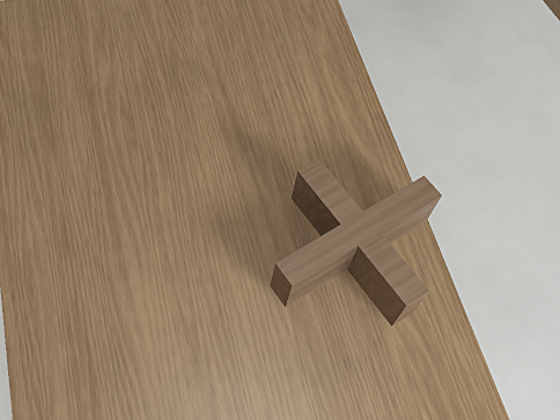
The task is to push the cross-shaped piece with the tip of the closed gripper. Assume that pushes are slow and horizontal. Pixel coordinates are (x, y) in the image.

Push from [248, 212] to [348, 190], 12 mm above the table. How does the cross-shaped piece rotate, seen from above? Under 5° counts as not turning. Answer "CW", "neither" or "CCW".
CW
